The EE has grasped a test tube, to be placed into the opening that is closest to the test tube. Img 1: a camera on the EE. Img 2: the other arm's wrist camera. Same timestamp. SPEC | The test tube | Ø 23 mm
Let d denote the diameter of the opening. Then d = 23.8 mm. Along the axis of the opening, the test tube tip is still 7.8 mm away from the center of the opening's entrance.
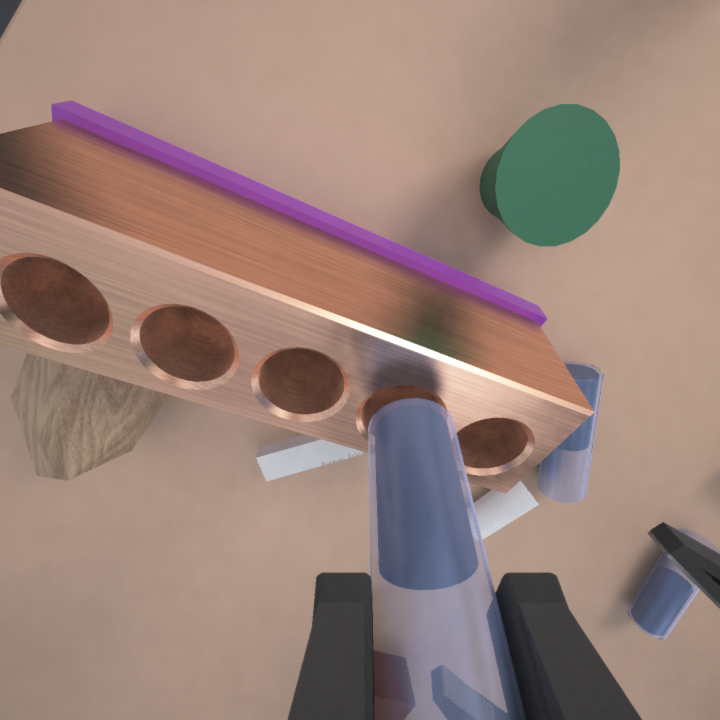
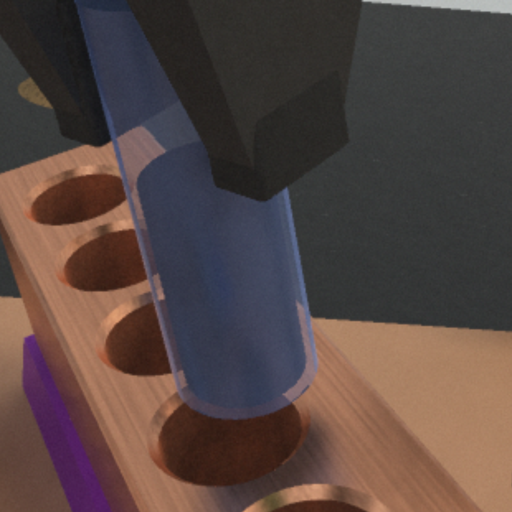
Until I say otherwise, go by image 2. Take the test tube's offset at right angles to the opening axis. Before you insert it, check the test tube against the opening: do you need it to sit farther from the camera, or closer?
Closer
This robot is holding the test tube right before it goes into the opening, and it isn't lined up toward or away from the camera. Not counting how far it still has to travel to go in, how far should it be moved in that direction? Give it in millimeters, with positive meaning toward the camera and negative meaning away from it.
+1.9 mm
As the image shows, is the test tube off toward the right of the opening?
Yes
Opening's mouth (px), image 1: (401, 419)
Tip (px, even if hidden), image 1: (410, 427)
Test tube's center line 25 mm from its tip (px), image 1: (420, 509)
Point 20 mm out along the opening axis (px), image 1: (407, 476)
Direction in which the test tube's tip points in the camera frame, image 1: [0.00, -0.61, 0.79]
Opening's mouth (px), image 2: (227, 425)
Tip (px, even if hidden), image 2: (247, 374)
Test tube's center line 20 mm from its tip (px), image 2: (224, 273)
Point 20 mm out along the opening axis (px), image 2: (204, 328)
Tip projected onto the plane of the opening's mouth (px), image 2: (255, 411)
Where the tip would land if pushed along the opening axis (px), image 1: (408, 407)
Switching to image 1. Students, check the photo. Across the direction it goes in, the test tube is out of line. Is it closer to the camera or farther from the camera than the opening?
Closer
